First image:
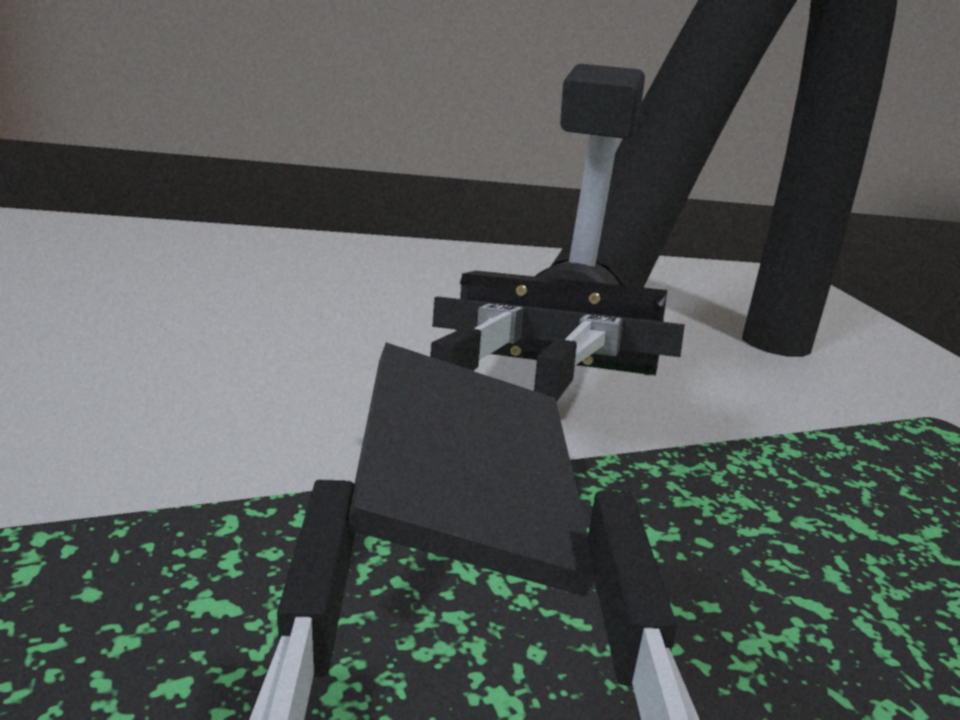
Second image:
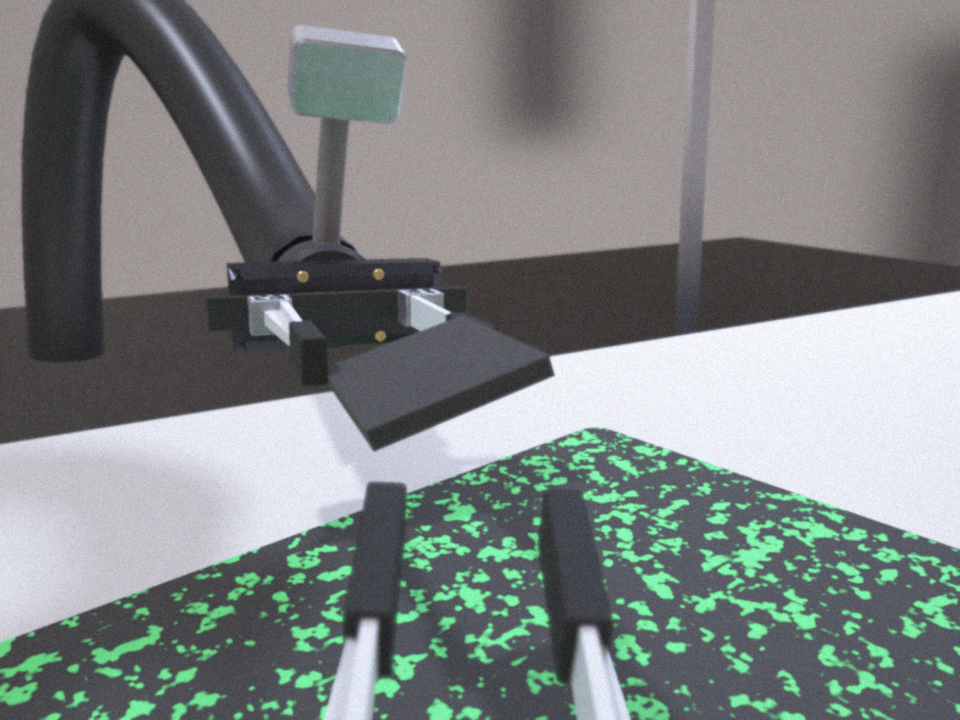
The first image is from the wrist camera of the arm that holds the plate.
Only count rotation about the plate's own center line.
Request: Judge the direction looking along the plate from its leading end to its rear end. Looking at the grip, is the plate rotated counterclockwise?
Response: Yes

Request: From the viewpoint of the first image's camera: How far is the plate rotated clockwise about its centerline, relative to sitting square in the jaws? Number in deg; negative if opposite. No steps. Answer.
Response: 17.5

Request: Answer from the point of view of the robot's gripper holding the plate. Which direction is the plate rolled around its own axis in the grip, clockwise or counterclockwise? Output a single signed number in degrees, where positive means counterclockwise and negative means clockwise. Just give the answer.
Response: -17.5

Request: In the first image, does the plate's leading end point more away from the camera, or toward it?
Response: Away

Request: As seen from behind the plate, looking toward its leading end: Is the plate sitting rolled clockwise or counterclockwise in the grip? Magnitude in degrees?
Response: Clockwise, 17.5°
